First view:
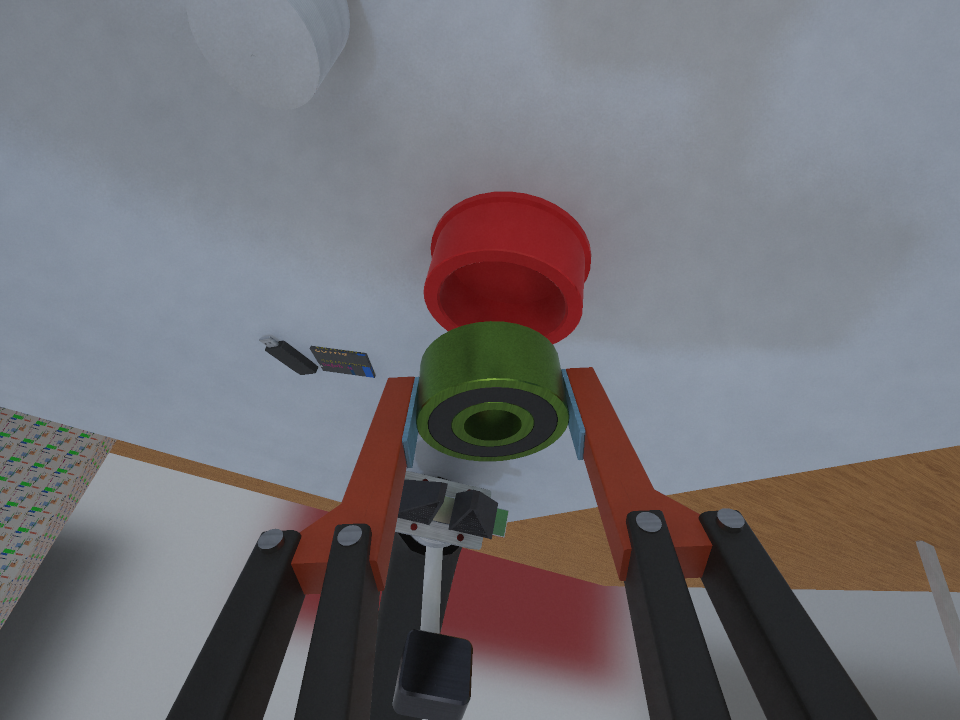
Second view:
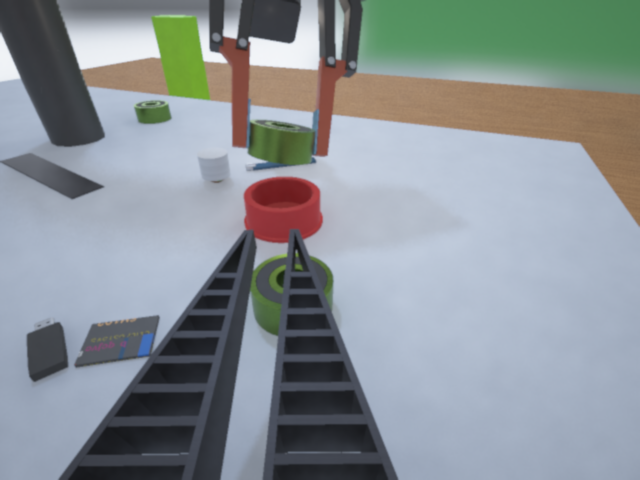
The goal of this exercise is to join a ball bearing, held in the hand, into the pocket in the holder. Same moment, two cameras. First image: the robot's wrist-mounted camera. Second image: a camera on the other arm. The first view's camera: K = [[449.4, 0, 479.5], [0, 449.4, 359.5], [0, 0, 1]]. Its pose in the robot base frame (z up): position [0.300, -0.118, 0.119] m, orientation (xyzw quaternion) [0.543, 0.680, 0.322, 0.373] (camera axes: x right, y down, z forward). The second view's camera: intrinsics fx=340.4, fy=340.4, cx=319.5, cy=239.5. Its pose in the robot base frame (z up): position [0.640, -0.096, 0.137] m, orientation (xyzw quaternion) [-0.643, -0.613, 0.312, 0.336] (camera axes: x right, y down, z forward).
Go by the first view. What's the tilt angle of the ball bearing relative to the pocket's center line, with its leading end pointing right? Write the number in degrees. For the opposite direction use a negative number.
-10
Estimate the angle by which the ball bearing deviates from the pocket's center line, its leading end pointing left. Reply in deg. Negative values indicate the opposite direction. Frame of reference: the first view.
10
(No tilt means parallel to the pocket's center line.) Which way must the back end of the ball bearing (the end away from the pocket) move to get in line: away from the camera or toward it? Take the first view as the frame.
Away from the camera
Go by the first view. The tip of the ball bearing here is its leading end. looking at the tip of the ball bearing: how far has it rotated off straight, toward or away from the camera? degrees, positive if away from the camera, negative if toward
+10°
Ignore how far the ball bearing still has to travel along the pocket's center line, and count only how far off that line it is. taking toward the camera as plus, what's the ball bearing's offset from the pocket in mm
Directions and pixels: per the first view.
+2 mm
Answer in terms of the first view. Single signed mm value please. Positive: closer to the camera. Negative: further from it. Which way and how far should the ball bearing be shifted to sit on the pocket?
-2
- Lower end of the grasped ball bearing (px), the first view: (489, 370)
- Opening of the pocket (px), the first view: (501, 308)
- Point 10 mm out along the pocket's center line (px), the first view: (497, 331)
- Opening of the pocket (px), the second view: (282, 192)
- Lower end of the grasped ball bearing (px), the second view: (279, 156)
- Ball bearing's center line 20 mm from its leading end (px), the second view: (283, 125)
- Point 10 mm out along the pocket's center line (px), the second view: (281, 179)
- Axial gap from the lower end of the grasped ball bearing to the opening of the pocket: 26 mm
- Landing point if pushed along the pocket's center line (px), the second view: (281, 191)
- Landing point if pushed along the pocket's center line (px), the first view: (501, 304)
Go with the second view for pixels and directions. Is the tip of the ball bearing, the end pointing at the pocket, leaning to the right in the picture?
No
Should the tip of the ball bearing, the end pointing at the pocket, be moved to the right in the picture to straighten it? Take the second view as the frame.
Yes
